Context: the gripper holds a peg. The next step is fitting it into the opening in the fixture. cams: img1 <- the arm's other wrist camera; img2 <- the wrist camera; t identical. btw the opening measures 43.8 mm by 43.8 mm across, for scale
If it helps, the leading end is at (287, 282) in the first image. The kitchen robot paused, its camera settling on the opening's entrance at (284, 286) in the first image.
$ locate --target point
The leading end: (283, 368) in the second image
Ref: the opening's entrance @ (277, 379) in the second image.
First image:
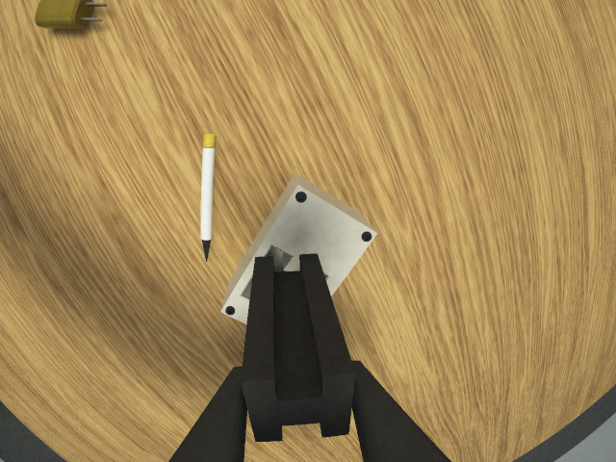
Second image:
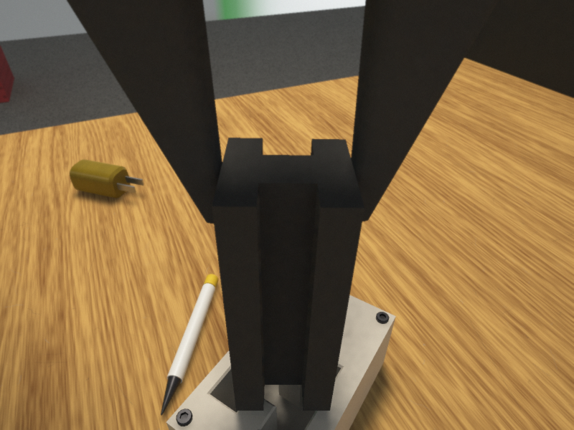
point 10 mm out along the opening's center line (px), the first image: (284, 294)
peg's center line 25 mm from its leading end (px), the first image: (289, 302)
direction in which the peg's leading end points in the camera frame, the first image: [-0.10, -0.33, 0.94]
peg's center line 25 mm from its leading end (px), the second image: (283, 335)
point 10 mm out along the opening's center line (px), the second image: (276, 367)
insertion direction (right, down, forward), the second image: [0.00, 0.78, 0.62]
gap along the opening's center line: 2.3 mm
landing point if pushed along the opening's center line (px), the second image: (283, 370)
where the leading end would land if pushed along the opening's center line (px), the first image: (287, 281)

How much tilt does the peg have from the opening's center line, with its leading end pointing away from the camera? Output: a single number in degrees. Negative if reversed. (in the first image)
1

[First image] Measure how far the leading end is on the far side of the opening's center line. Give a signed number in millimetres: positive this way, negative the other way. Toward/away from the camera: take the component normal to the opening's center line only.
-4.5

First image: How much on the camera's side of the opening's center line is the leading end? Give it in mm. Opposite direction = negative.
4.5

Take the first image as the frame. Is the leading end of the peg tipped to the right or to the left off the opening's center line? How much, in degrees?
1° left

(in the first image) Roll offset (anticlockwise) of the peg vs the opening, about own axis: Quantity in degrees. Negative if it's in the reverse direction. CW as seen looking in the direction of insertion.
34

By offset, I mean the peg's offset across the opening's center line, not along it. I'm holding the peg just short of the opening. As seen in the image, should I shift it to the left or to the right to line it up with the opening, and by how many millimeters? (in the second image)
To the left, 2.9 mm

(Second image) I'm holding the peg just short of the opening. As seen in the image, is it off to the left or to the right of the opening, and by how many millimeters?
To the right, 2.9 mm
